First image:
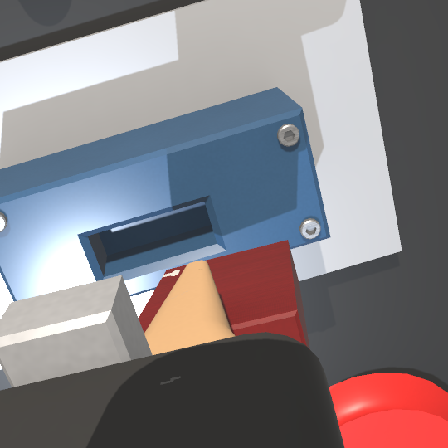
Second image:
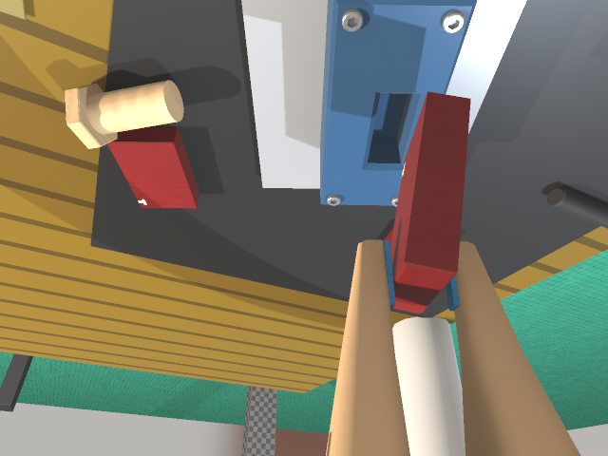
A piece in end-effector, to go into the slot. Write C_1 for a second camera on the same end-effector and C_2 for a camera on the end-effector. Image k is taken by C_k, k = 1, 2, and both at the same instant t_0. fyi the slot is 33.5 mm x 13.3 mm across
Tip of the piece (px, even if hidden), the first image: x=232, y=275
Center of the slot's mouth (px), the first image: x=153, y=242
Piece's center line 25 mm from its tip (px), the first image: x=225, y=309
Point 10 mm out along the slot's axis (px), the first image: x=153, y=257
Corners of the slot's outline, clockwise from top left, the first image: x=86, y=238, x=204, y=203, x=217, y=246, x=103, y=280
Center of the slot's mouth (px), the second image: x=392, y=135
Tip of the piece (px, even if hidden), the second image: x=433, y=131
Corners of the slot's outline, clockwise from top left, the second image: x=381, y=97, x=421, y=97, x=401, y=167, x=367, y=166
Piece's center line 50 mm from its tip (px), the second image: x=415, y=285
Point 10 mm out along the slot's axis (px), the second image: x=395, y=155
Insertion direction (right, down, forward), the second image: [0.01, -0.83, 0.56]
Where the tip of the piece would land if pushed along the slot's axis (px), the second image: x=425, y=93
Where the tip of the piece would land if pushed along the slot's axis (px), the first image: x=224, y=247
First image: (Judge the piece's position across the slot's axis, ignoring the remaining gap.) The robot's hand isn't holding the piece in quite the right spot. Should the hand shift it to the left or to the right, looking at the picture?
It should shift it to the left.
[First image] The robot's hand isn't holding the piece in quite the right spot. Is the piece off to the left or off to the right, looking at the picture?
It's off to the right.
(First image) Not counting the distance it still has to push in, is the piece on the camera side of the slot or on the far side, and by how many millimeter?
On the far side, 4.7 mm.
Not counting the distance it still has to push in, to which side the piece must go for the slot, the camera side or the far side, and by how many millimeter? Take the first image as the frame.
To the camera side, 4.7 mm.
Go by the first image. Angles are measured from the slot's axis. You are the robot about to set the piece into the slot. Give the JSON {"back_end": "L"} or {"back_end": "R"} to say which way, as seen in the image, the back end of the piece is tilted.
{"back_end": "L"}
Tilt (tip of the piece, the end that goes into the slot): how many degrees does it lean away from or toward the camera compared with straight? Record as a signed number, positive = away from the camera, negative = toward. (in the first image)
11°
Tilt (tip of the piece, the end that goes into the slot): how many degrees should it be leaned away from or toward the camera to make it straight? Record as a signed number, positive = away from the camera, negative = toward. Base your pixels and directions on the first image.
-11°
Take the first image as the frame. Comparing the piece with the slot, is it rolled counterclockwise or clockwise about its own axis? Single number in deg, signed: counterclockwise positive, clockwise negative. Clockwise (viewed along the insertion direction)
0
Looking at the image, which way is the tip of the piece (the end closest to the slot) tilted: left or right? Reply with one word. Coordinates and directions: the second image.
right
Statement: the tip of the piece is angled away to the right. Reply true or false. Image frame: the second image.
true
